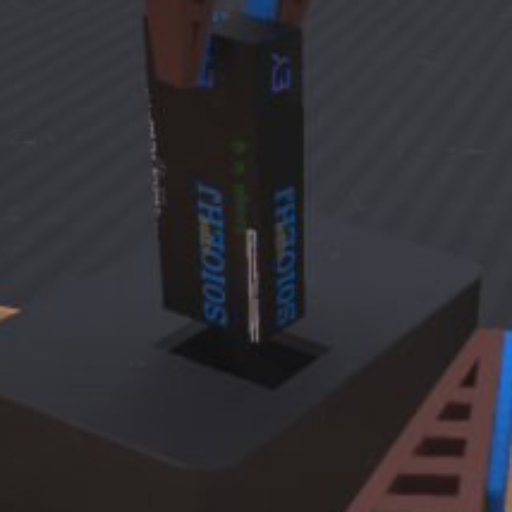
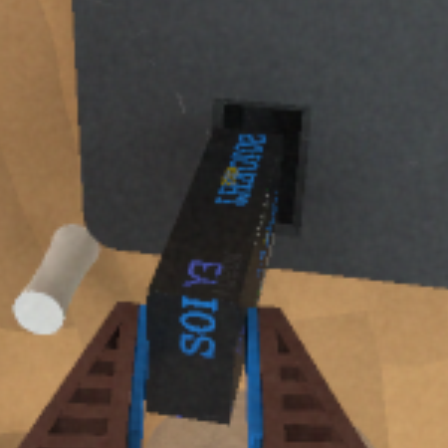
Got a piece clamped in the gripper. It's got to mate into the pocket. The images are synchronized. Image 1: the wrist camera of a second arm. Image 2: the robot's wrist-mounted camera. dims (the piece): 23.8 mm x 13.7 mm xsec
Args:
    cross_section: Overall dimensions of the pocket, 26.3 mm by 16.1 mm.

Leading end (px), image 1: [234, 312]
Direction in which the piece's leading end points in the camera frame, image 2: [0.19, -0.57, 0.80]
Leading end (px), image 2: [244, 185]

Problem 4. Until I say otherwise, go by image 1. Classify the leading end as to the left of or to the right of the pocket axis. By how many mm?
Left, 1.4 mm

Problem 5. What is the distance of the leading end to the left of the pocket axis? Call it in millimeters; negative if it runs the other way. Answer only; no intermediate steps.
1.4
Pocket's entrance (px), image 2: [257, 170]
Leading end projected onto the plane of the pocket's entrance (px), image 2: [250, 167]

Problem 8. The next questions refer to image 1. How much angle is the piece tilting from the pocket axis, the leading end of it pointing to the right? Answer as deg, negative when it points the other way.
0
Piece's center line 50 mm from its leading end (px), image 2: [199, 329]

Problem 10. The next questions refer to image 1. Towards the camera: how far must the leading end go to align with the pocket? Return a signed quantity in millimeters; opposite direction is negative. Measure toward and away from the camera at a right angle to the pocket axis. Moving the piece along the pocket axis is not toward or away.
-0.8
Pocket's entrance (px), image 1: [242, 346]
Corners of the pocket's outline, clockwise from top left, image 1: [164, 344], [216, 313], [320, 349], [271, 383]
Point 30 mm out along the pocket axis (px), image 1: [238, 211]
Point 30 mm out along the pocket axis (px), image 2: [235, 243]
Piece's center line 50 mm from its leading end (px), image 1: [225, 68]
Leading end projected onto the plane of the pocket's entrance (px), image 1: [235, 349]

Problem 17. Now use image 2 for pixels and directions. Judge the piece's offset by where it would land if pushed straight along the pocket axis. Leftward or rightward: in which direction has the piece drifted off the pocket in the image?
Leftward

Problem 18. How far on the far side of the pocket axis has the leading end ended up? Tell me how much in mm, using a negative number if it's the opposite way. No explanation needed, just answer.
-0.2
